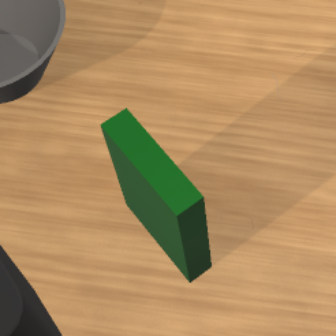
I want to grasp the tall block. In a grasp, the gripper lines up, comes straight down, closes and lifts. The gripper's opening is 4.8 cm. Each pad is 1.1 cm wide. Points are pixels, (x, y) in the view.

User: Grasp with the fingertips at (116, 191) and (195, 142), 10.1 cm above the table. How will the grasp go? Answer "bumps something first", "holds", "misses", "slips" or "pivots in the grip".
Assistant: misses
